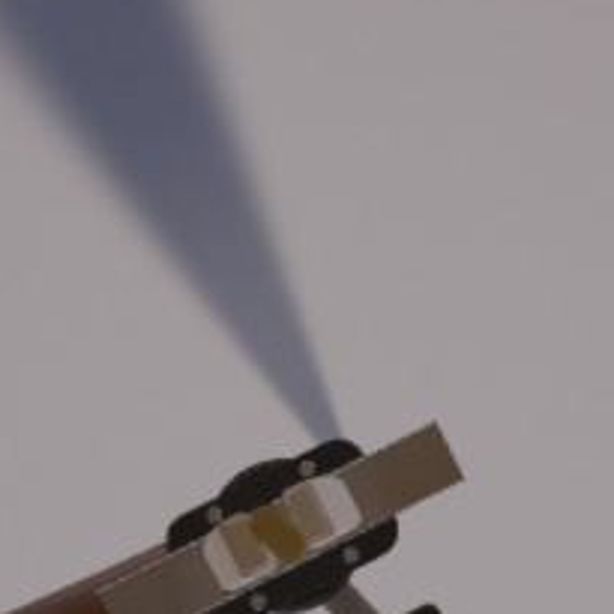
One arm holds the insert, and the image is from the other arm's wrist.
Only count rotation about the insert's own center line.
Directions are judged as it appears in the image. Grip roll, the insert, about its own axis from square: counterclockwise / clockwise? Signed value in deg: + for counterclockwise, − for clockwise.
19.4
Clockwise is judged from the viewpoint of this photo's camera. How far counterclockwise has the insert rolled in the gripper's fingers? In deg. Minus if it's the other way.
19.4
